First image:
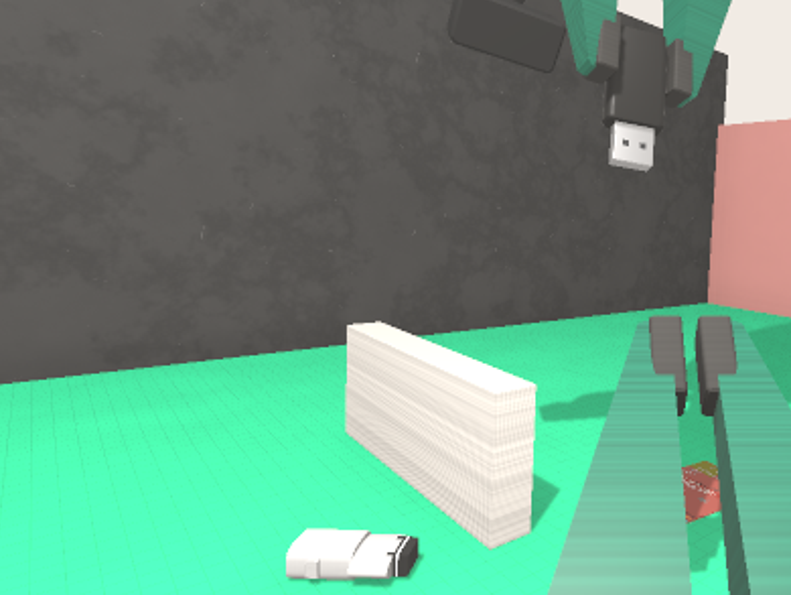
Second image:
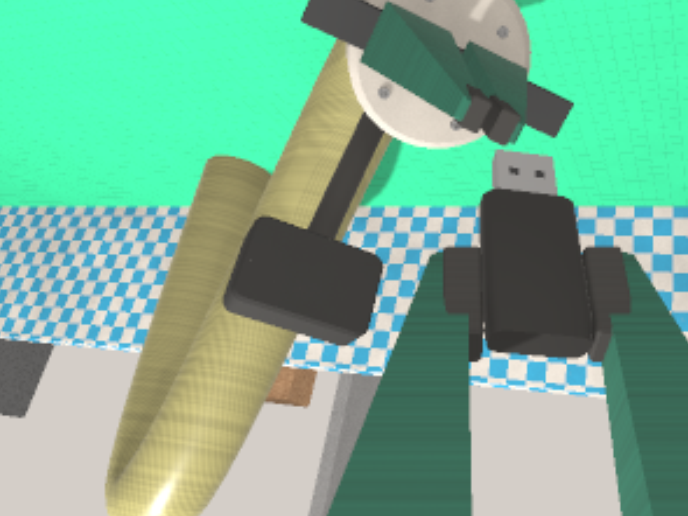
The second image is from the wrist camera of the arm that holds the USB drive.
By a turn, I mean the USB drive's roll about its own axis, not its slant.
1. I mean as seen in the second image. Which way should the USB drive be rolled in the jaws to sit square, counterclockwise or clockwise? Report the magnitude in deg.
counterclockwise, 11°
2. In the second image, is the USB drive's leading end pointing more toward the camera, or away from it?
away
